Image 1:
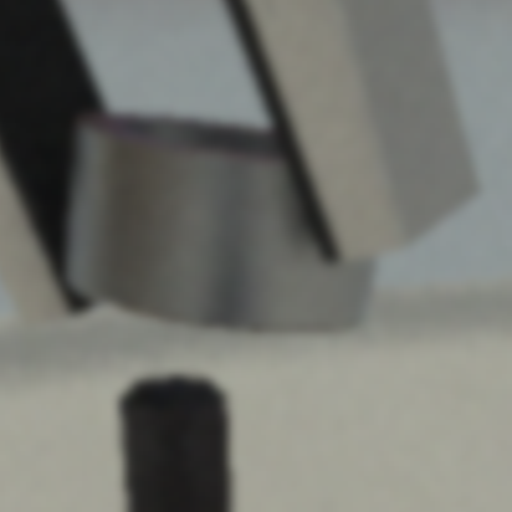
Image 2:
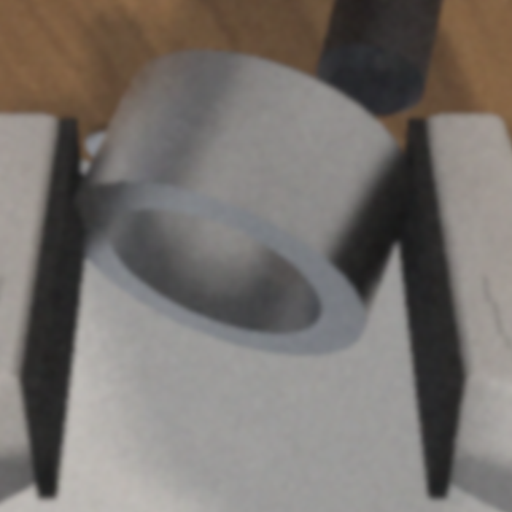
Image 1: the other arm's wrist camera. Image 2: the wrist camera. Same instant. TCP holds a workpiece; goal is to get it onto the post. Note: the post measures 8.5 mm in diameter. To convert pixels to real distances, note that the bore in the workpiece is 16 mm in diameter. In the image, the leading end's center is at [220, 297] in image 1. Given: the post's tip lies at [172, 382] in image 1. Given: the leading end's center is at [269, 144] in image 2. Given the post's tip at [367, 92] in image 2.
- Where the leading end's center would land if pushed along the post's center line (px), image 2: [290, 69]

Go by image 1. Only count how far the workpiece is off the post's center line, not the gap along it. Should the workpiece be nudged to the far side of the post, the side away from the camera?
Yes
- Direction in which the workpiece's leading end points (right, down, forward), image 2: [0.35, -0.81, 0.47]
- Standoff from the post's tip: 7.1 mm

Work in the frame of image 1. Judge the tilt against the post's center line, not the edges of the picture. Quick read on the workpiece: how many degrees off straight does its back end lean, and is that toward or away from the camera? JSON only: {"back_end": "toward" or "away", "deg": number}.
{"back_end": "toward", "deg": 2}
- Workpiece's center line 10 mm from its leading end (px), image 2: [220, 258]
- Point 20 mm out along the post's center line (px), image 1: [156, 111]
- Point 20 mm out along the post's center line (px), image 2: [314, 318]
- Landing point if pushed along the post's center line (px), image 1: [224, 393]
